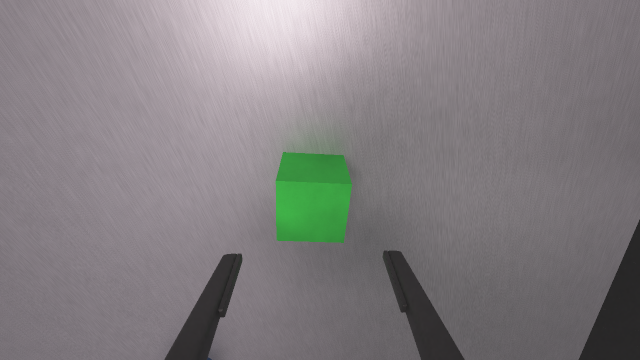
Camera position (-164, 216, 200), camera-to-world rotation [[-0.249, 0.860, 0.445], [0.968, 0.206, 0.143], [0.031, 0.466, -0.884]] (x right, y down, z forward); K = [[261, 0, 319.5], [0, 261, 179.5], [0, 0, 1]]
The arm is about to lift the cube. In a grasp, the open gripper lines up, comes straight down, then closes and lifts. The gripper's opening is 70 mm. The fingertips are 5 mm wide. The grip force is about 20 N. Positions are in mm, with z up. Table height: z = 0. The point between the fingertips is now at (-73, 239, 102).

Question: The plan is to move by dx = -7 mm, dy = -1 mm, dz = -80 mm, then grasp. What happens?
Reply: It's held firmly, and lifts cleanly.

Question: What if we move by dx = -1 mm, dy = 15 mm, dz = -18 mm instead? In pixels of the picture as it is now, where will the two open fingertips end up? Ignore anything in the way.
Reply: (276, 235) and (399, 233)

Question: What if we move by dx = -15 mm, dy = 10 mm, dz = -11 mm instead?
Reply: (271, 222) and (406, 220)
